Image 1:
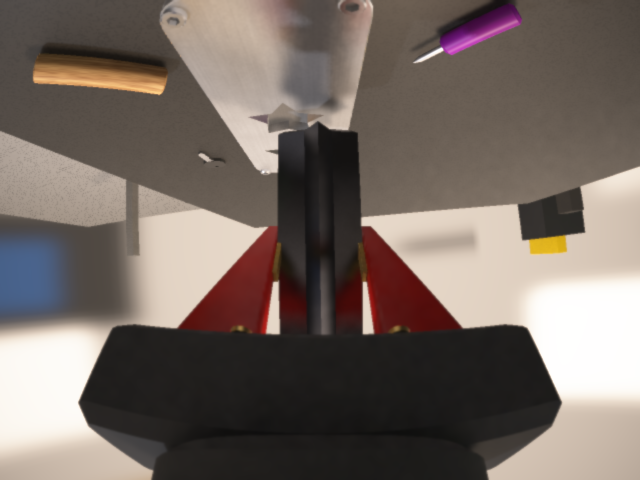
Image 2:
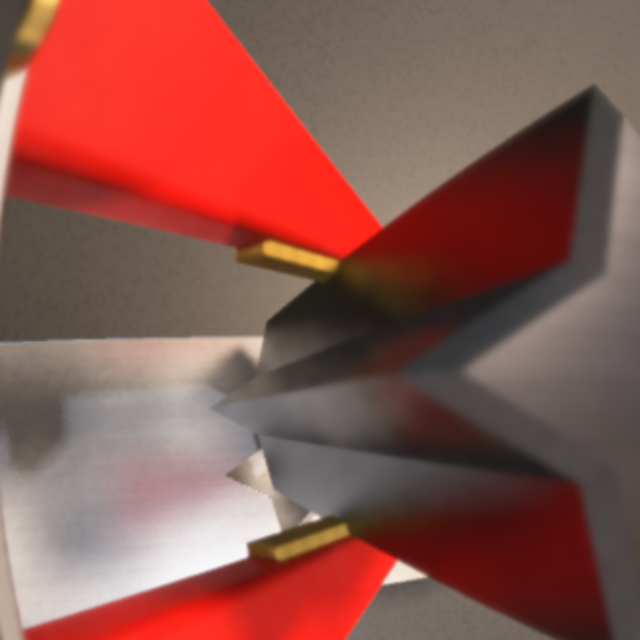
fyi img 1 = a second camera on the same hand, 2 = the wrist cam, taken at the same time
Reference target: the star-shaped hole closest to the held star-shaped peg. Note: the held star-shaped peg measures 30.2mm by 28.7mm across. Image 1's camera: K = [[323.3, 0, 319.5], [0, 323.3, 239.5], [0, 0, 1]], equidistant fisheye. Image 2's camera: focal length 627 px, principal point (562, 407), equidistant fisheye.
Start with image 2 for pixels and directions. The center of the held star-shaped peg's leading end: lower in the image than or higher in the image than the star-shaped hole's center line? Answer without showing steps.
Higher
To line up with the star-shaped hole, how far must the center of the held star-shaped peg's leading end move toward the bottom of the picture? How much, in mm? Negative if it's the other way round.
12.8
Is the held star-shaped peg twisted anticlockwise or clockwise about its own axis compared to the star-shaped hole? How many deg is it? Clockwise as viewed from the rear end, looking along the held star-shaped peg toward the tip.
0°
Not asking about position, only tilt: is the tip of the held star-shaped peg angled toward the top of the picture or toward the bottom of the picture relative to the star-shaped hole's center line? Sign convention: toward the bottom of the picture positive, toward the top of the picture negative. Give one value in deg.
1
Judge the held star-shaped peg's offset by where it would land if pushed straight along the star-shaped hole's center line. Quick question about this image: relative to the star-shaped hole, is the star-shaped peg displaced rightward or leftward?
It's displaced leftward.
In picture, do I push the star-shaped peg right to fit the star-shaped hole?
Yes
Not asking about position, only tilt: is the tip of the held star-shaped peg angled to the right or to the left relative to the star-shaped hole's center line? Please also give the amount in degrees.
0°
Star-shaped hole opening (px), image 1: (286, 120)
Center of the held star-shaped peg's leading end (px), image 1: (318, 134)
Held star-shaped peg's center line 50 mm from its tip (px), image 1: (320, 263)
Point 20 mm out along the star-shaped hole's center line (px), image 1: (285, 166)
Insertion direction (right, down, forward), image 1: [0.00, -1.00, 0.07]
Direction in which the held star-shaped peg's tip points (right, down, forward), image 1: [-0.02, -1.00, 0.06]
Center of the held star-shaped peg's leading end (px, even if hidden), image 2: (292, 404)
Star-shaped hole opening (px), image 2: (303, 469)
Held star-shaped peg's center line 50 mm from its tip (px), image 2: (385, 395)
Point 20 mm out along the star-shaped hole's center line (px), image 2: (330, 480)
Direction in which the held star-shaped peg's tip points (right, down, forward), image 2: [-0.60, 0.02, 0.80]
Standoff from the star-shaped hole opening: 7.9 mm
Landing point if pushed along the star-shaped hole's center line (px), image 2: (284, 404)
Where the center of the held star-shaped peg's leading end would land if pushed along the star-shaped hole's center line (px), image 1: (318, 116)
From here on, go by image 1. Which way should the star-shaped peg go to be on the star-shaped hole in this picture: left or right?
left
